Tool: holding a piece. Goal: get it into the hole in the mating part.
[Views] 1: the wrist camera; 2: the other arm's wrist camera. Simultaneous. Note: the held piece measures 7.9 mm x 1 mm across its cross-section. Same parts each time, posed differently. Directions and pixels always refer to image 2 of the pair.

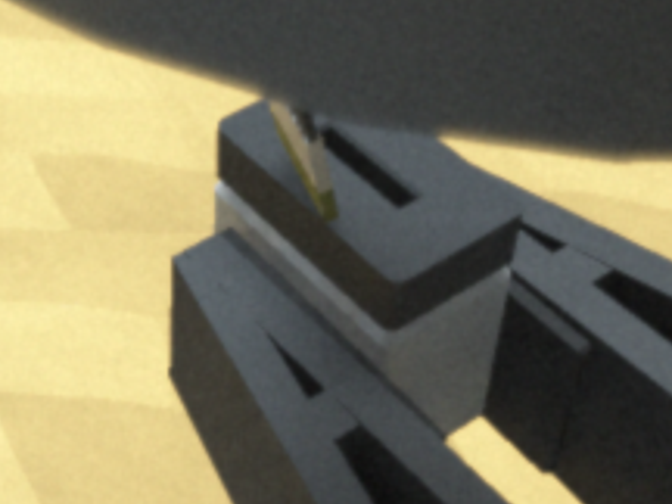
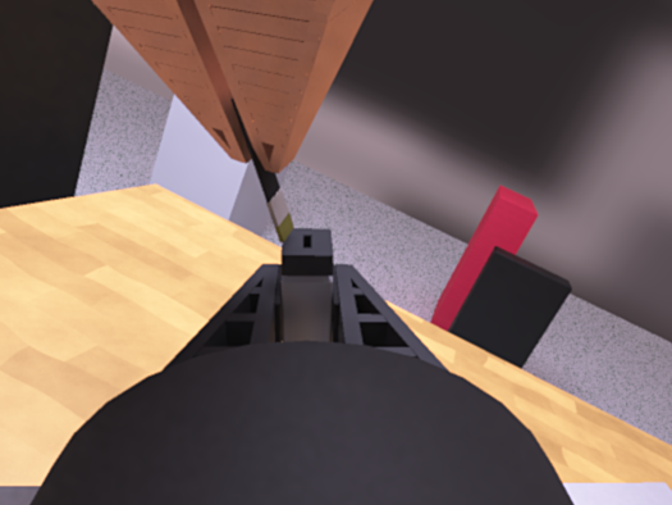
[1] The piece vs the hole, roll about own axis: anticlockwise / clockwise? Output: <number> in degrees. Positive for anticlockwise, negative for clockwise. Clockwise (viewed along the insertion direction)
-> -17

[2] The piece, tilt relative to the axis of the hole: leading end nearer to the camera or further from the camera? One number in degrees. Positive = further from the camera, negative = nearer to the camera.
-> 3

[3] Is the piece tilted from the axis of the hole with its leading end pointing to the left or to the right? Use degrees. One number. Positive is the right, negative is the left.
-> 17

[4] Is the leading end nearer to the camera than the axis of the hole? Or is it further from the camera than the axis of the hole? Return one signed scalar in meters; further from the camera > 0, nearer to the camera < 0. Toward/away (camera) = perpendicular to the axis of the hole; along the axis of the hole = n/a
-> 0.0006

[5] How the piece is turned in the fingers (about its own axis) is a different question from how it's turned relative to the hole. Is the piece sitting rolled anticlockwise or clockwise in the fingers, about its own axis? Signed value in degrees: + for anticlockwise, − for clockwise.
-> 21

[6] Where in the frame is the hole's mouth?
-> (307, 241)

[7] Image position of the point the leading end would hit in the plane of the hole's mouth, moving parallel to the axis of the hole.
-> (287, 240)

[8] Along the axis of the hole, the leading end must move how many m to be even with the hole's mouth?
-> 0.0013 m

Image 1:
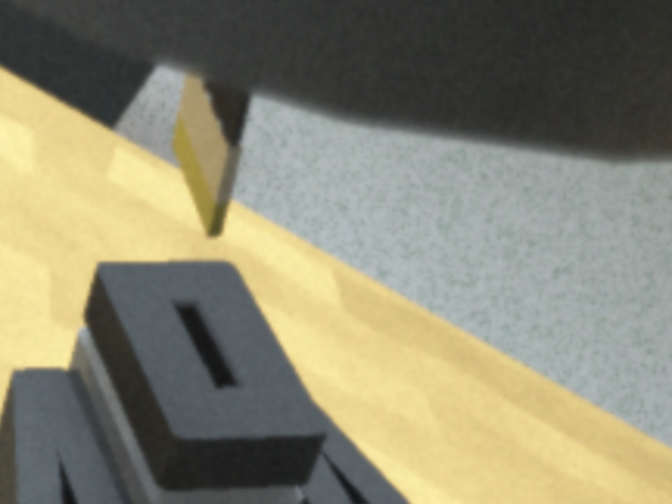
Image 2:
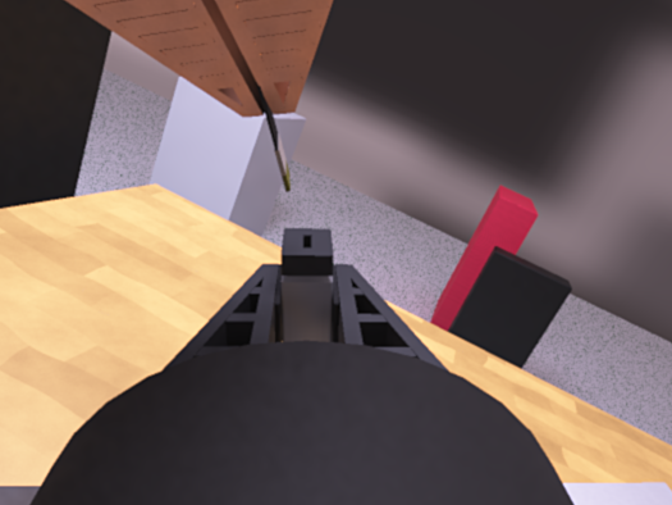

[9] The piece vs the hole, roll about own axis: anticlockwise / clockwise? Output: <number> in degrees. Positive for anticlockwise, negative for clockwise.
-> 1

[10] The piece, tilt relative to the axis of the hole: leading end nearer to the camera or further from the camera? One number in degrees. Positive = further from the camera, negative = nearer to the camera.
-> 16

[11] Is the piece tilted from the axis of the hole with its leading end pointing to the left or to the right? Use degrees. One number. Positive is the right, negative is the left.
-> 13

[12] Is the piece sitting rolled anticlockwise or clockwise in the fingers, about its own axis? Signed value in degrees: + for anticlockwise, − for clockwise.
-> 16

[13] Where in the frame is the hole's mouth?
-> (307, 241)

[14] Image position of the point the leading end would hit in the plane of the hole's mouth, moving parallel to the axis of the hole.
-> (288, 240)

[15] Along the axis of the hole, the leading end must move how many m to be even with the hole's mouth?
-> 0.0138 m
